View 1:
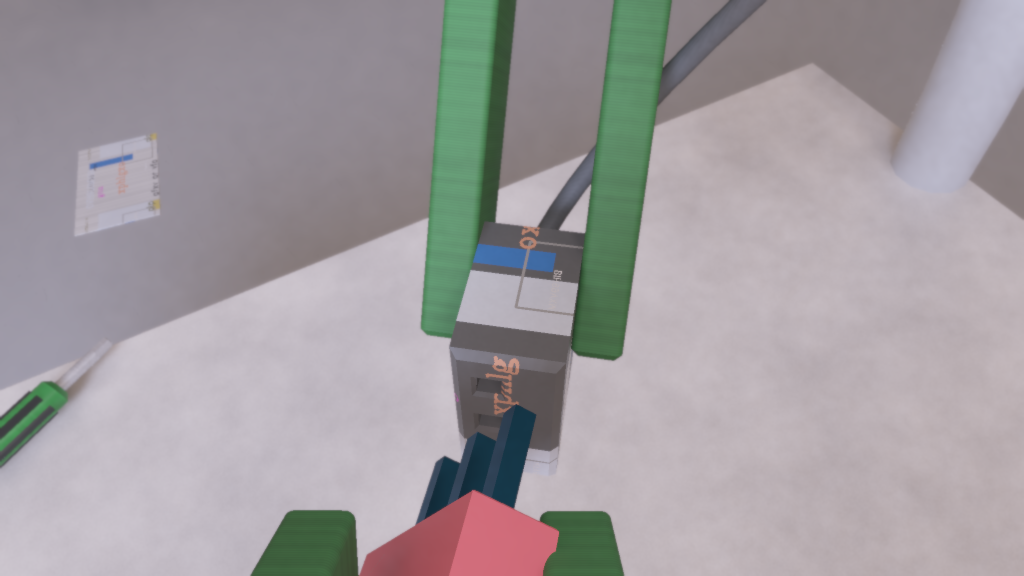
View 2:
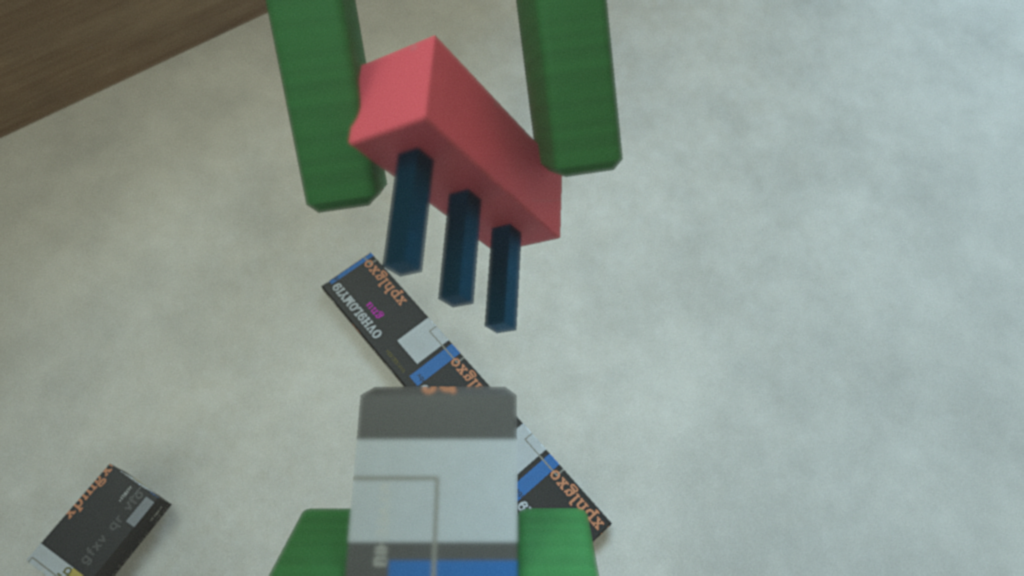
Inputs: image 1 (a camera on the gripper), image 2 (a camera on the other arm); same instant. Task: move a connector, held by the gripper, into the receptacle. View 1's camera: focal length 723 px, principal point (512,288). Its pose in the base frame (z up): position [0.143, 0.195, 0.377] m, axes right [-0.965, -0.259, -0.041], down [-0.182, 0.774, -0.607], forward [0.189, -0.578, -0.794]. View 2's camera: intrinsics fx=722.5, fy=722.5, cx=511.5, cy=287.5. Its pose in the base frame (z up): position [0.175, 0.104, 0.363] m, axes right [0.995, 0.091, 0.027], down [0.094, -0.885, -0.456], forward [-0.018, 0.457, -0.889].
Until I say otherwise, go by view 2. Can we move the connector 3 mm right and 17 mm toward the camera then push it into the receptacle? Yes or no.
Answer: No. That move goes the wrong way. Tilt the connector's rear end 3° left, pivoting on its leading end. Turn it 31° counterclockwise, as seen from its rear end. Shift the connector 3 mm right and 17 mm away from the camera. Then slide it straight in.

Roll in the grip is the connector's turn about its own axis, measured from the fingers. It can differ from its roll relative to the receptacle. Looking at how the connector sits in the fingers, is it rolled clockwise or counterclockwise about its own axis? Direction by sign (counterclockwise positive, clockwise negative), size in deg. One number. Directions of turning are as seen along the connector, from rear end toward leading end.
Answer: -31
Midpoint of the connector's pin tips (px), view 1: (482,440)
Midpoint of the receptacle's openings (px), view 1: (489,423)
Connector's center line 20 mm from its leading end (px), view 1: (447,562)
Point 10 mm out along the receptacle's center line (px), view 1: (479,471)
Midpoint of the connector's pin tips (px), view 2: (455,301)
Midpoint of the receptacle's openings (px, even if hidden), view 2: (472,420)
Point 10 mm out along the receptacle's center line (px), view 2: (473,359)
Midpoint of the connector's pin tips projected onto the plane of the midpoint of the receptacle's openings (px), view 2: (452,391)
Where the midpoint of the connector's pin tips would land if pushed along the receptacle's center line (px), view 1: (497,373)
